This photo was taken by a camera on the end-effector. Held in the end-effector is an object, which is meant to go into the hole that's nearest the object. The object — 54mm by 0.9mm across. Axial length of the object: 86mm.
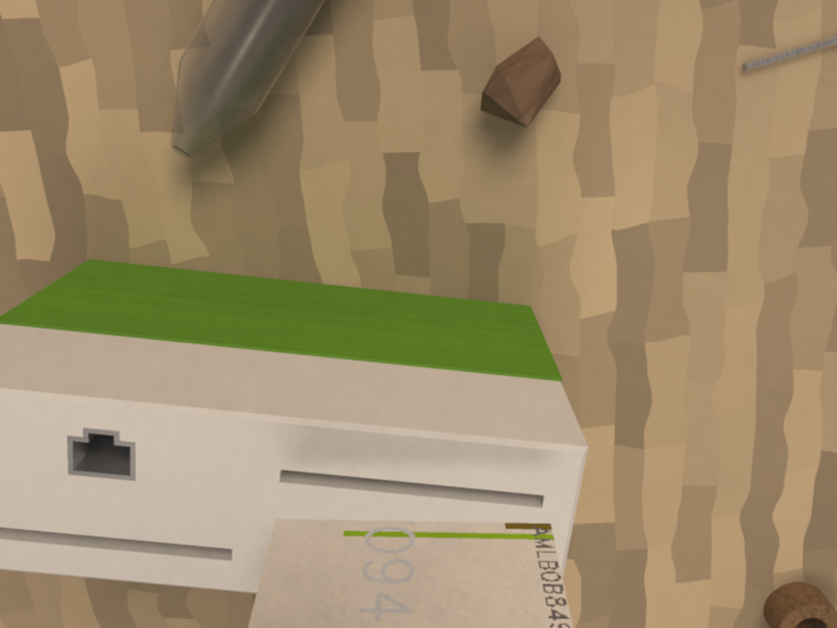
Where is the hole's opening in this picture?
(412, 488)
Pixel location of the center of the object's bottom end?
(413, 522)
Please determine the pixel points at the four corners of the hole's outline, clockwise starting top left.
(280, 469), (544, 495), (542, 507), (279, 482)
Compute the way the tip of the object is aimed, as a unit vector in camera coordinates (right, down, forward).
[0.01, -0.42, 0.91]
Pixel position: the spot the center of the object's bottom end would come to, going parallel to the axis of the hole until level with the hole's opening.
(413, 488)
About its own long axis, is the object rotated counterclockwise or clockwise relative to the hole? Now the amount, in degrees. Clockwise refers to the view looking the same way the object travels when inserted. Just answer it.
5.4° counterclockwise
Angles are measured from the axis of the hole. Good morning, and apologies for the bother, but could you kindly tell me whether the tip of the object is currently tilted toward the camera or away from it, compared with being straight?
Toward
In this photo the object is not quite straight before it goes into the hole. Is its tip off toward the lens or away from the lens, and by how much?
Toward the lens, 6.7°
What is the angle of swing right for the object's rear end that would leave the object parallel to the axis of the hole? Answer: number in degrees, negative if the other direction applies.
0.3
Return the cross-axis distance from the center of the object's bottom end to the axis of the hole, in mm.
0.3
